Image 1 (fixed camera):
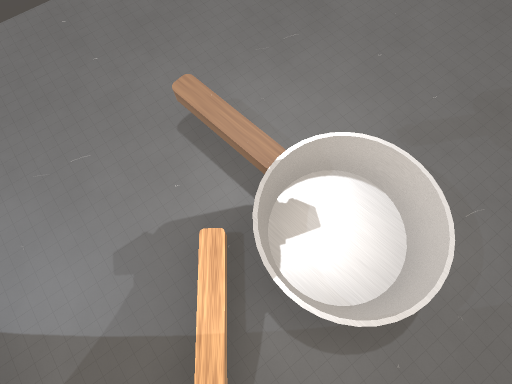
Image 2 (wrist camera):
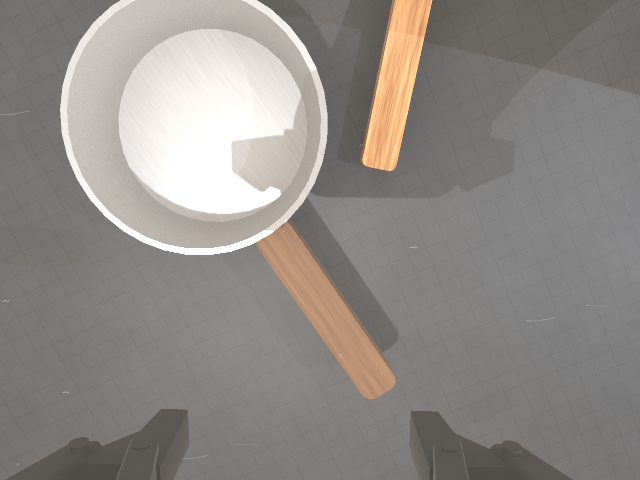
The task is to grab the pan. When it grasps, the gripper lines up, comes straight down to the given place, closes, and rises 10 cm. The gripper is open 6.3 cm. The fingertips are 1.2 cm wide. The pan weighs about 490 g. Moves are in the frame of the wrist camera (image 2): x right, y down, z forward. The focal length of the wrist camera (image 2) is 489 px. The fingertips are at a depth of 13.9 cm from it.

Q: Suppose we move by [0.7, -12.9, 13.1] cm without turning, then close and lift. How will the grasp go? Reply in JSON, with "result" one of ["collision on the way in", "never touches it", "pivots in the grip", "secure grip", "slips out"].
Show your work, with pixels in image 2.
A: Open fingertips: [264, 103] and [378, 104]
Their height above the table: 3.0 cm
Way in: clear.
The fingers overlap it by 1.9 cm from their tips.
Width at the pads: 0.9 cm
Once gripped, the pads press on it about 15° from head-on.
Weight: about 490 g
Center of mass: [216, 139], 6.3 cm horizontally from the middle of where it's gripped
That's more twist than the pads can resist.
Answer: {"result": "pivots in the grip"}

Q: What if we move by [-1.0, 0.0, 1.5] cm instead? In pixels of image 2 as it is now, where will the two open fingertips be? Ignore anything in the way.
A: [168, 409] and [368, 411]

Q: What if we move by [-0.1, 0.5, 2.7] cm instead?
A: [208, 413] and [392, 414]

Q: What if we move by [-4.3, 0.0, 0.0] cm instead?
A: [37, 427] and [258, 429]
